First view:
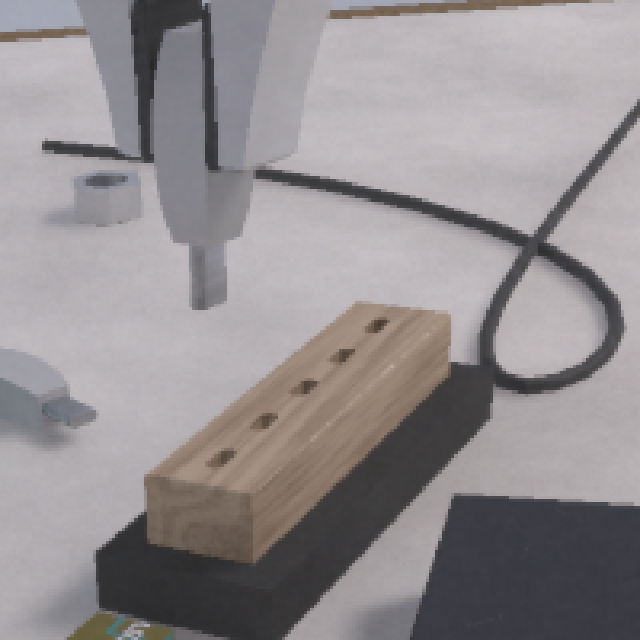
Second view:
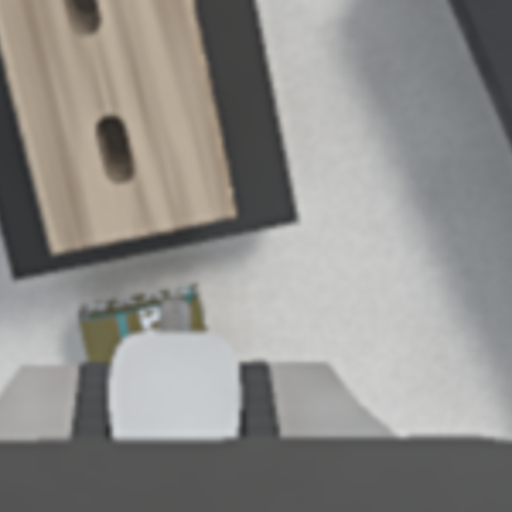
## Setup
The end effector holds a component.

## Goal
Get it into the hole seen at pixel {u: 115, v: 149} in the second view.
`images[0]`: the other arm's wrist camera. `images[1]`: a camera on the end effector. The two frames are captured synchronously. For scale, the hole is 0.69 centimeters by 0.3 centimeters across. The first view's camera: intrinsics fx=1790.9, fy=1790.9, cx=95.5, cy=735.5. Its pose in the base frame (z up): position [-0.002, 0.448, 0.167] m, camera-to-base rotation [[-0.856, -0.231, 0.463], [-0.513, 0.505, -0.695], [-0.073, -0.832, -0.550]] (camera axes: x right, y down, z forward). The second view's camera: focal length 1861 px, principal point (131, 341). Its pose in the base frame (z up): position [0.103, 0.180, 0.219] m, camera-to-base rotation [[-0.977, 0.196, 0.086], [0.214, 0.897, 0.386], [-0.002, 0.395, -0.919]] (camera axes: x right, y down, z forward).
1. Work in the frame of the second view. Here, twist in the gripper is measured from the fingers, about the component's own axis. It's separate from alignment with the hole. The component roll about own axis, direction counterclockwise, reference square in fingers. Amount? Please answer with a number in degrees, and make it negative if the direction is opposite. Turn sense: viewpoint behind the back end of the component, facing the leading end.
0
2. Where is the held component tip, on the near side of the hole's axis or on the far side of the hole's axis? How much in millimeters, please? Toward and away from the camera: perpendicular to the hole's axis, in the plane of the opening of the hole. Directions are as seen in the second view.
7.1 mm to the far side
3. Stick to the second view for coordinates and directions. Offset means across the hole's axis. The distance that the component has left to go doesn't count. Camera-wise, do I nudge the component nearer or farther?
nearer
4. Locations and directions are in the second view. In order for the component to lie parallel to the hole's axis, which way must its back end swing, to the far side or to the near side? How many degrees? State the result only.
2° to the far side
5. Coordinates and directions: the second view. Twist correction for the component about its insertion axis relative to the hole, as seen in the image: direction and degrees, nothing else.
counterclockwise 11°
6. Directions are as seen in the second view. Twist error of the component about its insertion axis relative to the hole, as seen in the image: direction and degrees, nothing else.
clockwise 11°
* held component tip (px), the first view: (209, 304)
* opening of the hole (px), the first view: (220, 458)
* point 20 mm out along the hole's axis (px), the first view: (216, 331)
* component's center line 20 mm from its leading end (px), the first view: (204, 156)
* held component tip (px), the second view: (174, 333)
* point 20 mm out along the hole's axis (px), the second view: (113, 222)
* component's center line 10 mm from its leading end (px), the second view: (174, 381)
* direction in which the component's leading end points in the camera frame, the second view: [0.02, -0.36, 0.93]
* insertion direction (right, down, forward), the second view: [0.00, -0.40, 0.92]
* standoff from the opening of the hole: 27.3 mm
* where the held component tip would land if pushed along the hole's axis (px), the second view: (168, 221)
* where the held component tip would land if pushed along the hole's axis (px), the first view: (216, 484)
